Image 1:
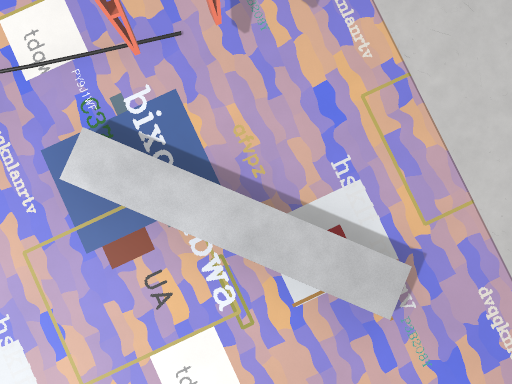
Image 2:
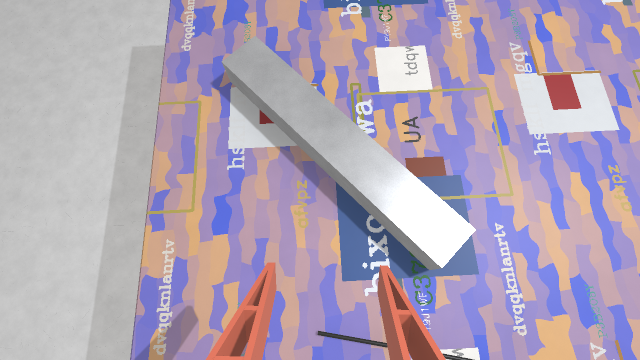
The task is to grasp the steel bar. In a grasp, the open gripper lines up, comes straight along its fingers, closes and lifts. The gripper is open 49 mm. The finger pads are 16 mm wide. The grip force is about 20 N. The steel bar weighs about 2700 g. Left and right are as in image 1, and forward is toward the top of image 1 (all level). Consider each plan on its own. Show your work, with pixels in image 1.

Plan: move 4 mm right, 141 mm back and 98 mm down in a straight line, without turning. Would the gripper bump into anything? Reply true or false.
Path of the gripper's tip: (176, 33) to (193, 263)
Height above the table: 126 mm to 28 mm
After 158 mm, a finger hits the steel bar at (224, 227).
Answer: true

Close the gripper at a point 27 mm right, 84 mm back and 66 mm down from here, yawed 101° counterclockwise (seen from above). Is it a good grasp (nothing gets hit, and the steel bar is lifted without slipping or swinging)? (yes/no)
Open fingertips: (204, 151) and (242, 210)
Their height above the table: 60 mm
Way in: clear.
Between the pads: nothing. They close 31 mm short of it.
Answer: no
